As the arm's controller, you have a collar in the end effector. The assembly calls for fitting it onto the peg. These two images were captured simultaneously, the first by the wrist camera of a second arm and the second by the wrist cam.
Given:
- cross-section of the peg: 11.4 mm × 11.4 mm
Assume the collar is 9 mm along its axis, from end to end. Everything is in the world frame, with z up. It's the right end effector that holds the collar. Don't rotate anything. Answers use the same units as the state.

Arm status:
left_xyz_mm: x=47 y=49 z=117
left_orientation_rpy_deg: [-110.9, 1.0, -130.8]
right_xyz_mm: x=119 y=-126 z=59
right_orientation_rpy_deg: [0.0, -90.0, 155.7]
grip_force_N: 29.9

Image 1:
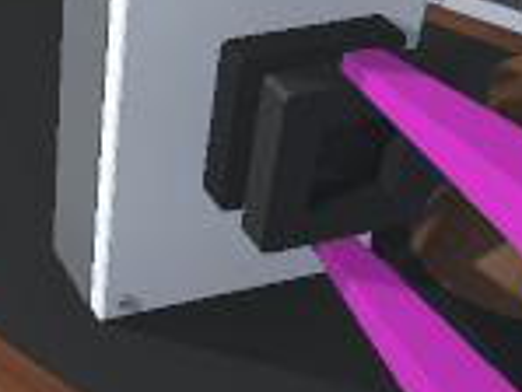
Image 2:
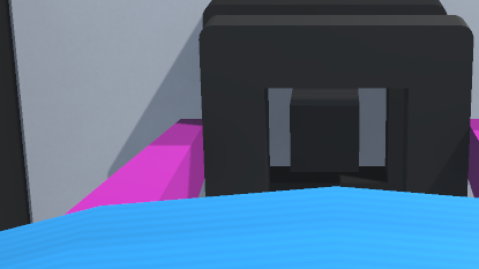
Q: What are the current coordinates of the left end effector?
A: x=47 y=49 z=117
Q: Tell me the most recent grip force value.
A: 29.9 N
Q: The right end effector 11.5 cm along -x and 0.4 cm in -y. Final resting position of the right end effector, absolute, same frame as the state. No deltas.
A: x=4 y=-130 z=59
